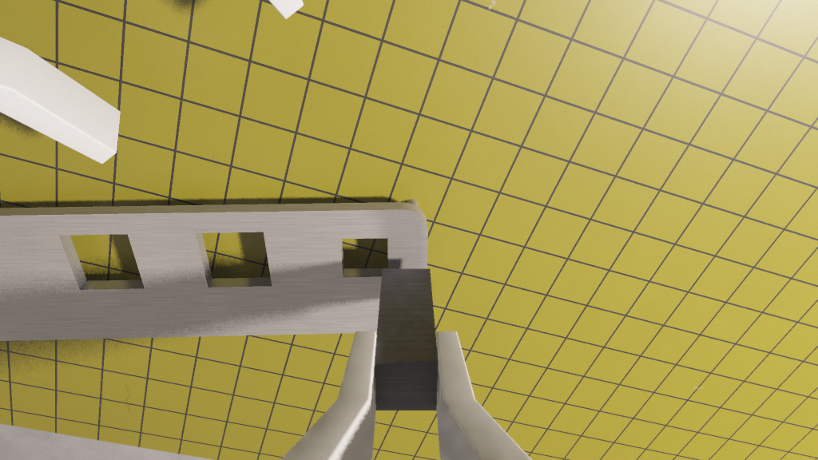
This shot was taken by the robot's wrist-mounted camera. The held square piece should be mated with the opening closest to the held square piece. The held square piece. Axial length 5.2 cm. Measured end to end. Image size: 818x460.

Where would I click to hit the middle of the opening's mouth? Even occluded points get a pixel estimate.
(364, 258)
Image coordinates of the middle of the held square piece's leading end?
(406, 289)
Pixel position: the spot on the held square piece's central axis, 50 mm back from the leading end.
(406, 382)
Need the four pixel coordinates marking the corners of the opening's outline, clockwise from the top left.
(340, 238), (387, 238), (388, 276), (343, 277)
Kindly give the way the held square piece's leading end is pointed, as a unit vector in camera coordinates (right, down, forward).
[0.00, -0.40, 0.92]
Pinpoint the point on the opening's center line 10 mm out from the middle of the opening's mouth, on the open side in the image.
(363, 273)
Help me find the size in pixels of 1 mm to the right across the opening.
2.7
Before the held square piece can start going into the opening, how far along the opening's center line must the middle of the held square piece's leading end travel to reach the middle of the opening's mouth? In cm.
1.11 cm
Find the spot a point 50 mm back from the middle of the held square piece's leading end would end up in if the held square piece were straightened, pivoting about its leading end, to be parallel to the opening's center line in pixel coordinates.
(412, 397)
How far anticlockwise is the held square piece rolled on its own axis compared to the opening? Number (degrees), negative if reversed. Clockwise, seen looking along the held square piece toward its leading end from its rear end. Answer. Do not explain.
0
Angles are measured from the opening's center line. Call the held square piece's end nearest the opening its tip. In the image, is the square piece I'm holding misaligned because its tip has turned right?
Yes
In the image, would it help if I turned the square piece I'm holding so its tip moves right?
No
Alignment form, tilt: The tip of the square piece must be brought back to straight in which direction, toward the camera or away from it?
The tip must be brought back 6° toward the camera.
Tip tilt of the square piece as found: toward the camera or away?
As found, the tip is tilted 6° away from the camera.
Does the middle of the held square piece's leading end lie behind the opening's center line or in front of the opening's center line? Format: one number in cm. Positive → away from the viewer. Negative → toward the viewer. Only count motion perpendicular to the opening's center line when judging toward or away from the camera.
0.63
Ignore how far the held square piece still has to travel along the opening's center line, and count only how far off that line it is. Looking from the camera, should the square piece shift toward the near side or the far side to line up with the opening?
Near side
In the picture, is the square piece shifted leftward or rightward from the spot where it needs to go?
It's shifted rightward.
